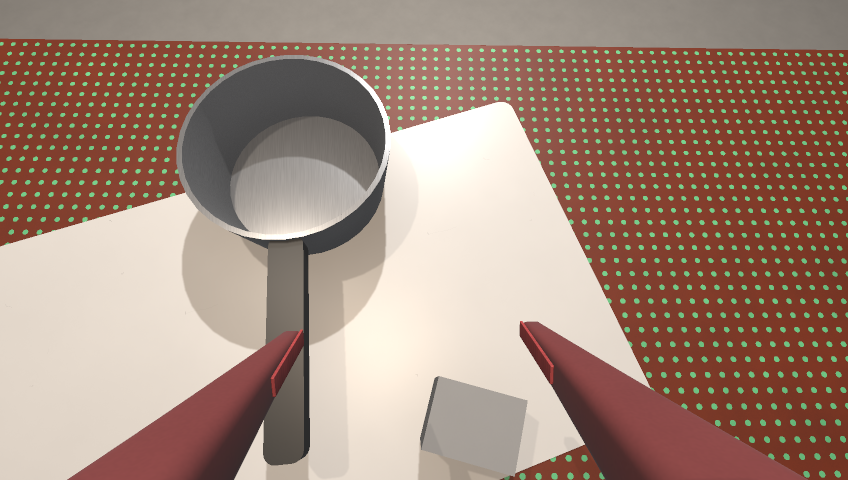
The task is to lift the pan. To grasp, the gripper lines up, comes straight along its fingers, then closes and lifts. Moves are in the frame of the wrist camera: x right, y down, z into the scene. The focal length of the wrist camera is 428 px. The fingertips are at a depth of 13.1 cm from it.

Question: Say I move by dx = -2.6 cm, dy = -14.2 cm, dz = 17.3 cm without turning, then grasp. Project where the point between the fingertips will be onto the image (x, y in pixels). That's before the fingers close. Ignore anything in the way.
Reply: [383, 79]

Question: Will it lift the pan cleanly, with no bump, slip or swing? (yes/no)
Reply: no

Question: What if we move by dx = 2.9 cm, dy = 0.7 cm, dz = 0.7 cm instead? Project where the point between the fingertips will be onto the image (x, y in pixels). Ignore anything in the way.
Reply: [502, 349]

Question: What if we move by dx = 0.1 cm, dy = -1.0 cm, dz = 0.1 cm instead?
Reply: [417, 298]

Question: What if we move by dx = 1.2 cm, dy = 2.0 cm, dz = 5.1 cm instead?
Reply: [443, 353]

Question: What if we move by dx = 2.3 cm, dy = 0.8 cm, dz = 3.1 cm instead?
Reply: [475, 335]
